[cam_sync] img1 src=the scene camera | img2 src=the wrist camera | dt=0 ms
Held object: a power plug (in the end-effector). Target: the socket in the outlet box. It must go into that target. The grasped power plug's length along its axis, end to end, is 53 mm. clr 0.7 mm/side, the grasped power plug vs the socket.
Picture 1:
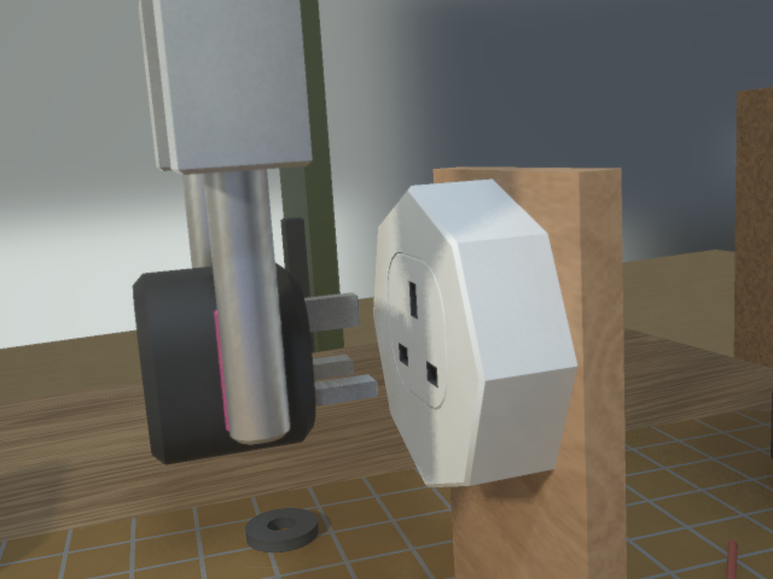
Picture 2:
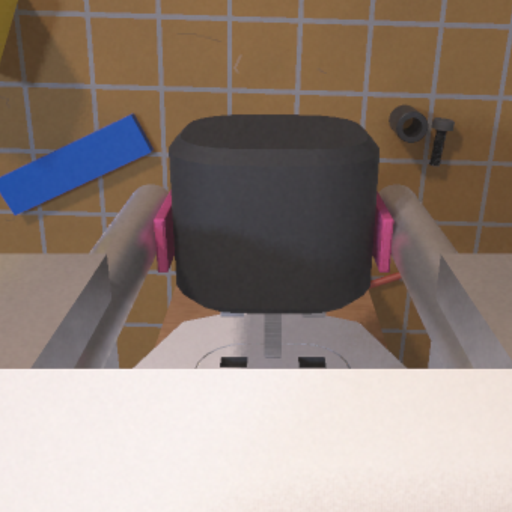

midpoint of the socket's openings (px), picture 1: (414, 328)
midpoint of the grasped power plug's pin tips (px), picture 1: (359, 337)
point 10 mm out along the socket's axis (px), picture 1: (378, 333)
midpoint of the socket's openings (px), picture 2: (272, 383)
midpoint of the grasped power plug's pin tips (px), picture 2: (273, 333)
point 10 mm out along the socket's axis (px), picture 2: (273, 351)
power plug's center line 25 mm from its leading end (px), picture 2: (273, 244)
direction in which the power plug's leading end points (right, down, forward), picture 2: [-0.01, 0.94, 0.34]
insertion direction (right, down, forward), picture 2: [0.00, 0.94, 0.34]
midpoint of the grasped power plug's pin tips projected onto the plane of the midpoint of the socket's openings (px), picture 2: (272, 382)
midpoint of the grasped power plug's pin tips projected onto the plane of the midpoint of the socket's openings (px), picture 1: (415, 330)
